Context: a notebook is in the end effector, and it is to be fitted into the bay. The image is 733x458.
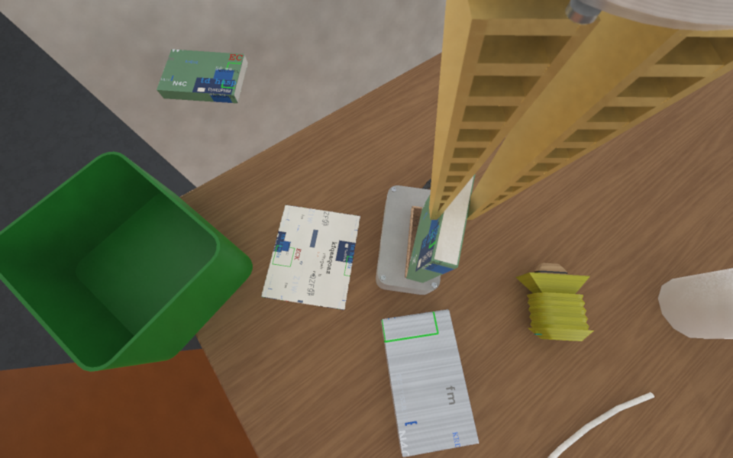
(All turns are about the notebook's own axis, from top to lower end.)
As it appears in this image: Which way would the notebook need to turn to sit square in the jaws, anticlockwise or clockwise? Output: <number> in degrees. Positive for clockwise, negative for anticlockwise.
-16
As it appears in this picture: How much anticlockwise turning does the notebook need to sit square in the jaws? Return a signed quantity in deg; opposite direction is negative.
16
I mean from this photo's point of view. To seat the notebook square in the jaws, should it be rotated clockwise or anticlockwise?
Anticlockwise
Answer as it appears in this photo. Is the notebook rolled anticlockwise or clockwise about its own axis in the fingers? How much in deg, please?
16 degrees clockwise
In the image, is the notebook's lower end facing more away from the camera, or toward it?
Away
